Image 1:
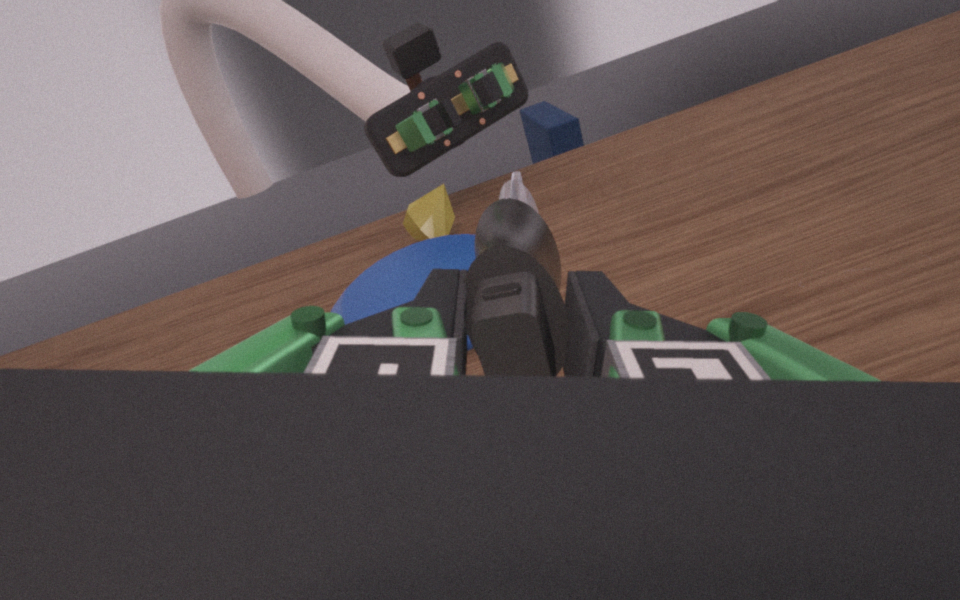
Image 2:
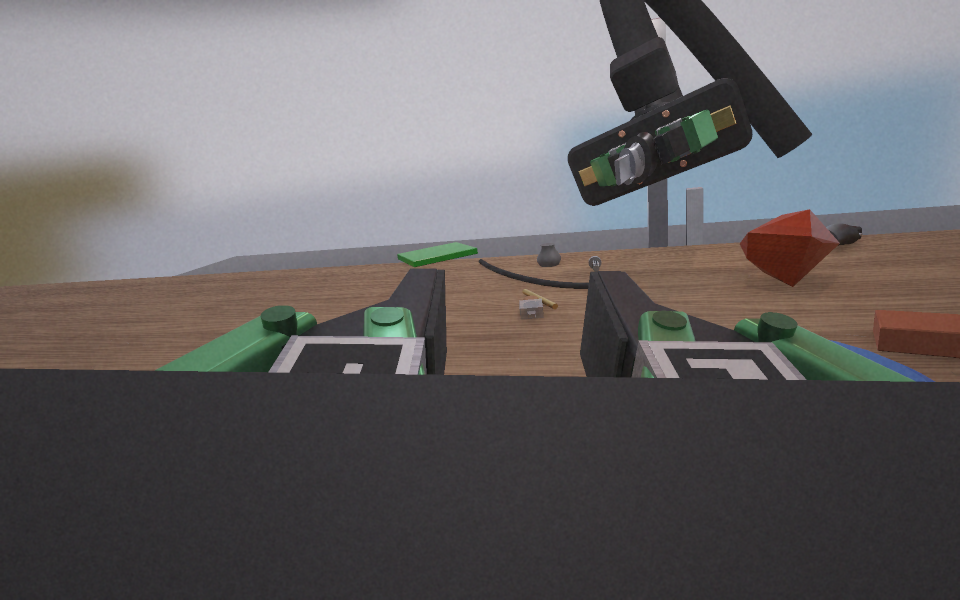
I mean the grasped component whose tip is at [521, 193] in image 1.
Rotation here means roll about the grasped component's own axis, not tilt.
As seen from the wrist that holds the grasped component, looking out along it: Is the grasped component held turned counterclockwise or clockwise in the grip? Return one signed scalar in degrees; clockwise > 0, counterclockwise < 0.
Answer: -16
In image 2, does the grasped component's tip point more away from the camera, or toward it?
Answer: Toward
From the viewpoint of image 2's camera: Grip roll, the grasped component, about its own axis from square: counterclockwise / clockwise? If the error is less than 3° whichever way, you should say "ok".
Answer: Clockwise
